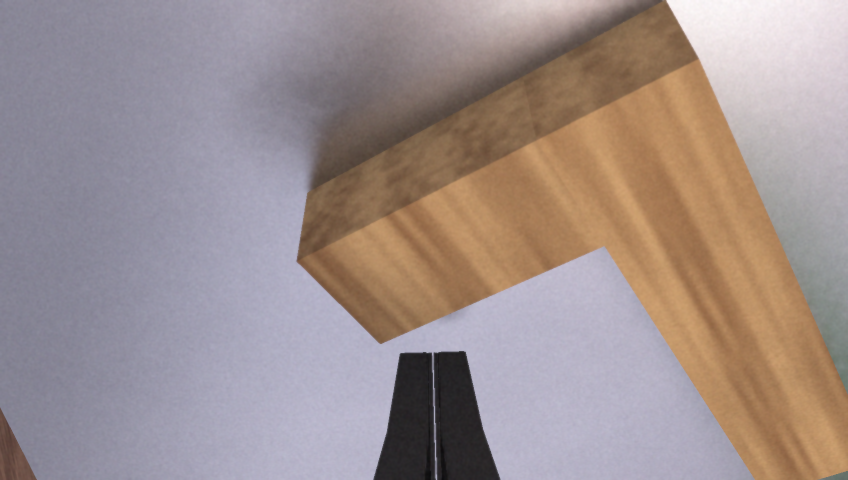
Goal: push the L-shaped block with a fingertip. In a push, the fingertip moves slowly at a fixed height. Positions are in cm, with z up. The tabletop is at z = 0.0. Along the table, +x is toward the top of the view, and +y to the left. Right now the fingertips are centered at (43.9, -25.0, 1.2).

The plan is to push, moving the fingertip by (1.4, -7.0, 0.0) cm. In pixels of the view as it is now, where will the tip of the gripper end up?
(827, 326)

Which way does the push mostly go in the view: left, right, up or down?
right

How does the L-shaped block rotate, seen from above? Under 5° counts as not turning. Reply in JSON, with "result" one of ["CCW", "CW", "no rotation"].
{"result": "CCW"}

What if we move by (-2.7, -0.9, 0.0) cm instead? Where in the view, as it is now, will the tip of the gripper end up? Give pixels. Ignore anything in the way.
(472, 461)

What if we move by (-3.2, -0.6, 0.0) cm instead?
(459, 472)
